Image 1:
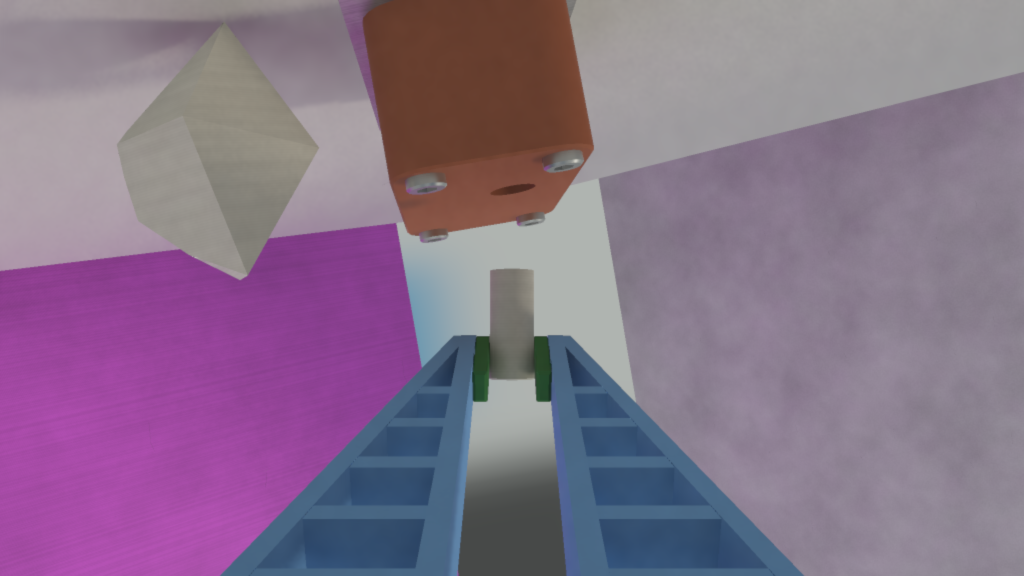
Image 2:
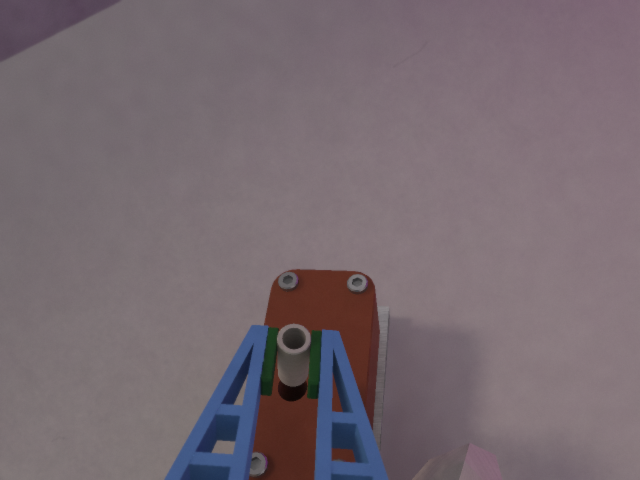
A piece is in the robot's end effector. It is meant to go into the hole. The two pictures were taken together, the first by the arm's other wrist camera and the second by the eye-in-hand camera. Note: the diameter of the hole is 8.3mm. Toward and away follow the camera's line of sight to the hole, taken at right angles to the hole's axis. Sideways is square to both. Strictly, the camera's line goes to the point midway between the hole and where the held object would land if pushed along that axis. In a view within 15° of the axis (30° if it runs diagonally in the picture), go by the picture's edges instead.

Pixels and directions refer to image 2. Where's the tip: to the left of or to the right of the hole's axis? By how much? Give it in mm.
1.7 mm right

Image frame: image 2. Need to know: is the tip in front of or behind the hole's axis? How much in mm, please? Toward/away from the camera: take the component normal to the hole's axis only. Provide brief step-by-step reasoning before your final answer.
Image 2: tip at (293, 371), hole at (292, 387)
Image 1: tip at (512, 270), hole at (512, 189)
Let g be the gap along the axis, d the offset away from image 2's camera, and s the offset to the right in image 2
s ≈ 1.7 mm
In image 2 it looks 3.4 mm out along the axis: 0.42 g + 0.91 d - 0.01 s = 3.4
In image 1 it looks 13.9 mm out along the axis: 0.98 g + 0.17 d + 0.07 s = 13.9
Solving: g = 14.6 mm, d = -3.0 mm
Answer: 3.0 mm in front

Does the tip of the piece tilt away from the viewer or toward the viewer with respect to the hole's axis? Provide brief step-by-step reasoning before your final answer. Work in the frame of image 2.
Tip at (293, 371)
10 mm back along its center line: (293, 355)
If it were straight, that would be at (286, 354)
The difference has a component of 2.9 px toward the viewer
At about 3.71 px/mm, that's 2.9 / 3.71 = 0.8 mm
Its rear end leans asin(0.8 / 10) = 5° that way, so its tip points away from the viewer
Answer: away
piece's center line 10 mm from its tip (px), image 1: (512, 327)
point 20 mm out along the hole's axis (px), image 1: (532, 299)
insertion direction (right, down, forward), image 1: [-0.18, -0.98, 0.07]
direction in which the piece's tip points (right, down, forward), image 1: [0.00, -1.00, 0.07]
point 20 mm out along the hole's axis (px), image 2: (279, 355)
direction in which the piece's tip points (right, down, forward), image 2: [-0.05, 0.58, 0.81]
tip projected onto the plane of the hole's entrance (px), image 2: (301, 393)
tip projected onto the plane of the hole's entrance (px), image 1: (497, 190)
